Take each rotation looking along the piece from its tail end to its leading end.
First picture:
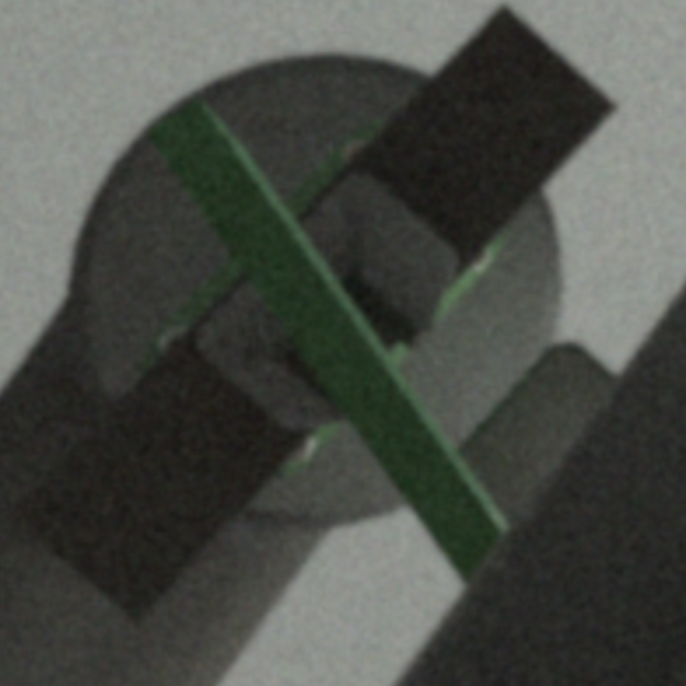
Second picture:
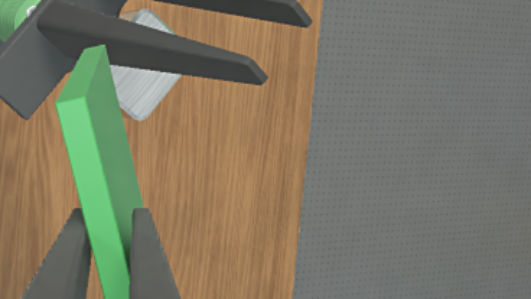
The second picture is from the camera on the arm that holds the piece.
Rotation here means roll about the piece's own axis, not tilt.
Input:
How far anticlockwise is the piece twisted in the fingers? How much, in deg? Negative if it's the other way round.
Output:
13
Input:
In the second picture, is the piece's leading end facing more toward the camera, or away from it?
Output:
away
